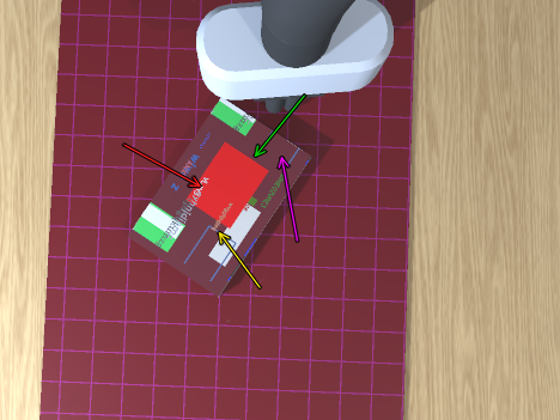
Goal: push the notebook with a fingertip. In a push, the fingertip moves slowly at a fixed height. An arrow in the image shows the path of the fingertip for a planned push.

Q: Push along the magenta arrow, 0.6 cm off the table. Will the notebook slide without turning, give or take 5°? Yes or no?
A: No
